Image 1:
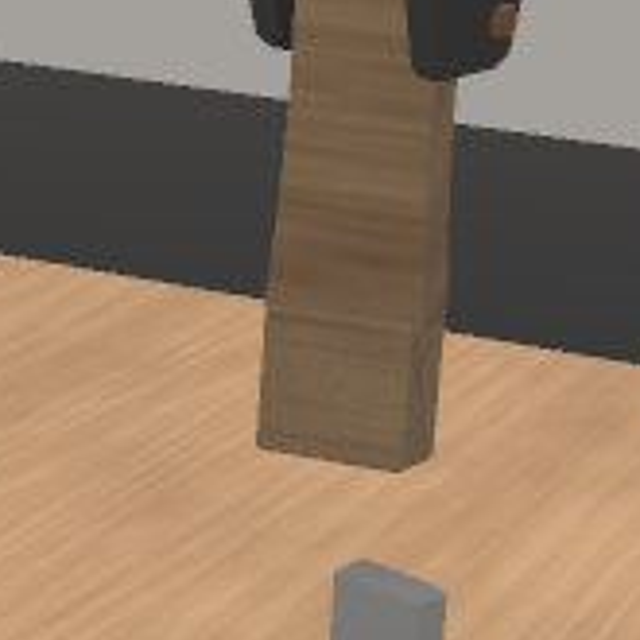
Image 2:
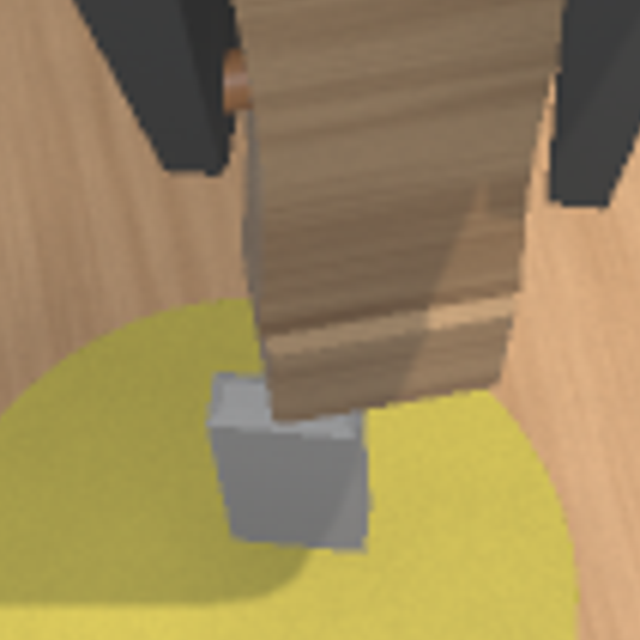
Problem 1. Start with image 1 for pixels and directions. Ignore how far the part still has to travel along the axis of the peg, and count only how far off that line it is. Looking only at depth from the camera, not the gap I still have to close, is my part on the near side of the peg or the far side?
It's on the far side.

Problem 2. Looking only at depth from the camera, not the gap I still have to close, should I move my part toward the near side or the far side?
Toward the near side.

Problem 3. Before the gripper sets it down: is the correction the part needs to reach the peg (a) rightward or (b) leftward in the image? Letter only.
a

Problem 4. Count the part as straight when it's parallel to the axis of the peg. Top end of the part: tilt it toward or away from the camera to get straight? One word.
toward

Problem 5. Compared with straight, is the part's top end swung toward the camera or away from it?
The top end is swung away from the camera.

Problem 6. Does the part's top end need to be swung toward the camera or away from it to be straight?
The top end needs to be swung toward the camera.
